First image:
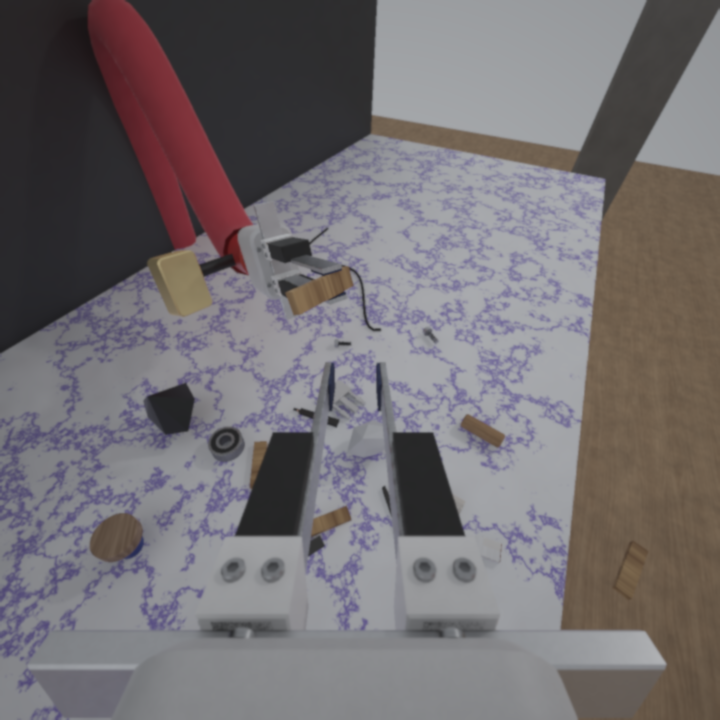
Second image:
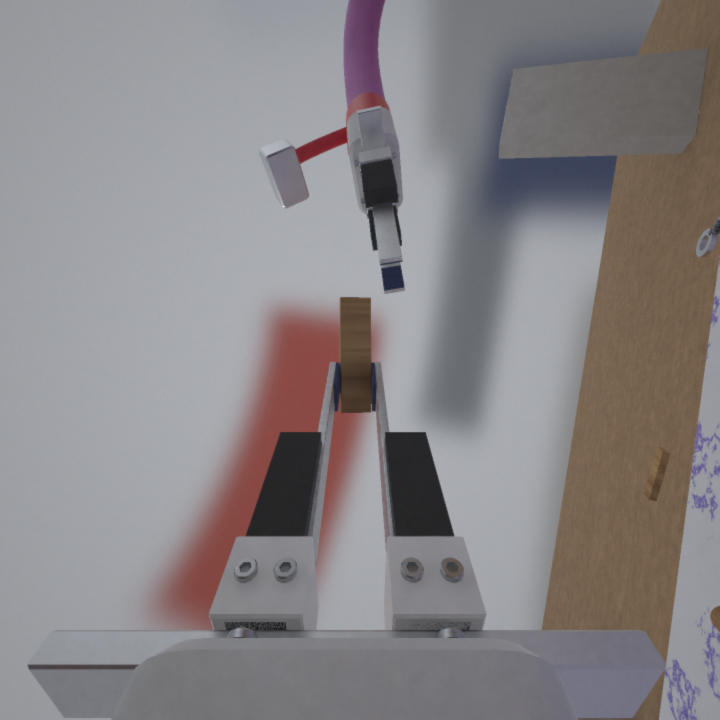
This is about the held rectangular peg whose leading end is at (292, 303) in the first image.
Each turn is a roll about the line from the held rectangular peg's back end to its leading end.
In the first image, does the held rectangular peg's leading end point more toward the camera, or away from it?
toward
